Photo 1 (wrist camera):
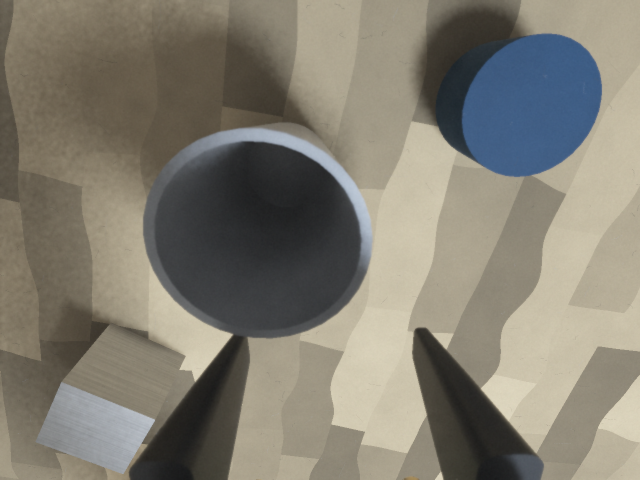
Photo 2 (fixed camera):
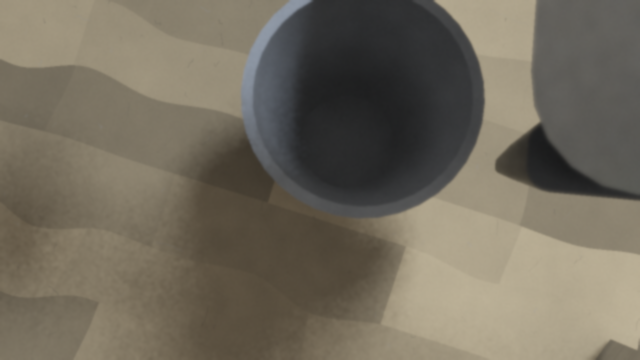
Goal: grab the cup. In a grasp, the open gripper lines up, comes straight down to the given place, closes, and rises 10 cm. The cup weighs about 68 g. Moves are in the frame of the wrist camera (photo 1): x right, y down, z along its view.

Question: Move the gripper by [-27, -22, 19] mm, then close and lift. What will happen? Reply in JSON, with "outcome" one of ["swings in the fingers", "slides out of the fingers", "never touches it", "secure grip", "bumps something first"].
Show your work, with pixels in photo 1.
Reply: Open fingertips: [197, 289] and [344, 285]
Their height above the table: 63 mm
Way in: clear.
The fingers overlap it by 43 mm from their tips.
They meet a corner or a slope.
That's too steep for friction to hold.
Answer: {"outcome": "slides out of the fingers"}

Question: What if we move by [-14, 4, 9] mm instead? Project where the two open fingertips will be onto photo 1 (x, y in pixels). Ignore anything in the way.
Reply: [221, 349] and [376, 345]

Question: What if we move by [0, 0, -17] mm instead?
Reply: [240, 359] and [423, 354]

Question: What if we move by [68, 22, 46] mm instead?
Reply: [391, 365] and [520, 362]

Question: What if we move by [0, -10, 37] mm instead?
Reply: [262, 308] and [395, 304]

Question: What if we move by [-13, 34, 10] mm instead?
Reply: [224, 418] and [378, 414]

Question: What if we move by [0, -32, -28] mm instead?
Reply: [233, 275] and [432, 270]

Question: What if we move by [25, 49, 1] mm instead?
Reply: [309, 462] and [473, 459]

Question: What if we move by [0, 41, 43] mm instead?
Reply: [263, 401] and [393, 398]
